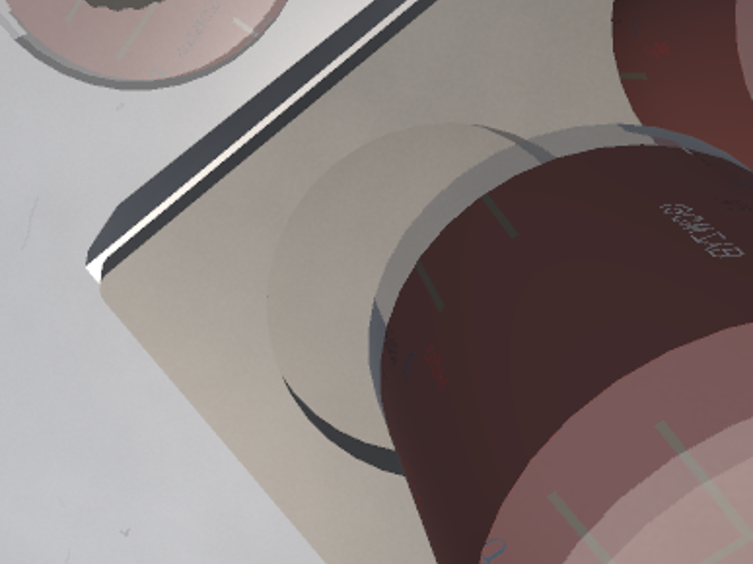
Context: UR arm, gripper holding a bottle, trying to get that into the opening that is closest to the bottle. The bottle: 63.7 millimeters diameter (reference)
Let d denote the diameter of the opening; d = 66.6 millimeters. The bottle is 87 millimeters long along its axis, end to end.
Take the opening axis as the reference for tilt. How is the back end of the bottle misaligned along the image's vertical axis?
Tilted down

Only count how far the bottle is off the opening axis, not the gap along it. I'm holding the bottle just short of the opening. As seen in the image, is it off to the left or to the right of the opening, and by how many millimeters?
To the right, 7.9 mm

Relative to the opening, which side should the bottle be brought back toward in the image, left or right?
Left

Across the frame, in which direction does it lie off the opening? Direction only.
right

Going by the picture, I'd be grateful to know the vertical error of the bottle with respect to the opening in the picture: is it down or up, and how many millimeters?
Up, 5.6 mm

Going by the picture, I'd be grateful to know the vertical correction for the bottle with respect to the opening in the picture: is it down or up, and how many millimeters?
Down, 5.6 mm
